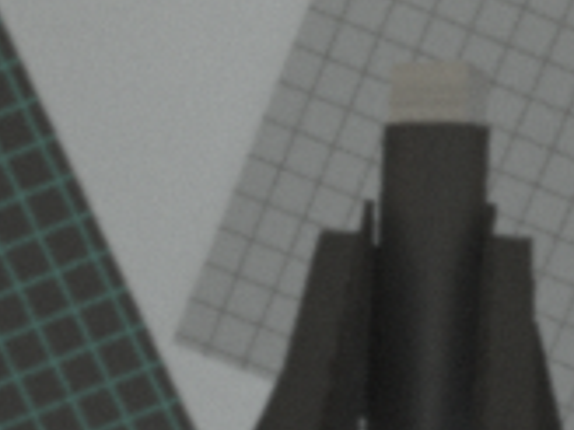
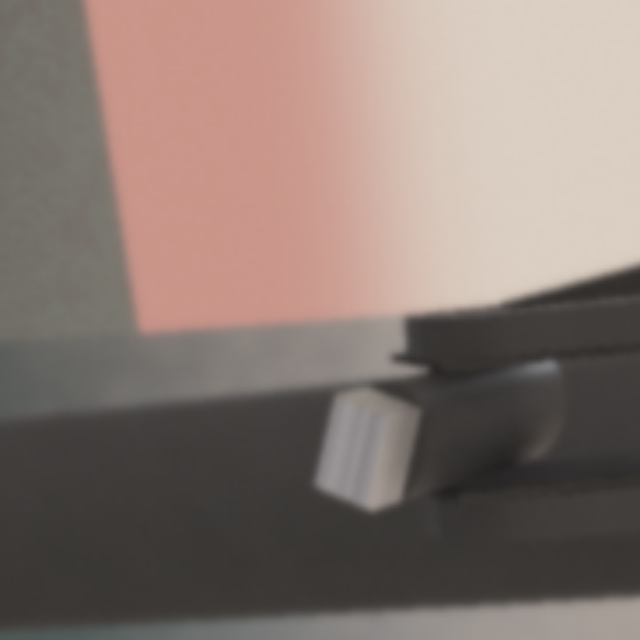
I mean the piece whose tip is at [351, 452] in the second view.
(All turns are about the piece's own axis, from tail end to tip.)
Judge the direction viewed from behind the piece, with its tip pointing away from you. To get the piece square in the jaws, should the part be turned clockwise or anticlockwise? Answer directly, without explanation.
Clockwise
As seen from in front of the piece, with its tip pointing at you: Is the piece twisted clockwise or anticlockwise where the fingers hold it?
Clockwise
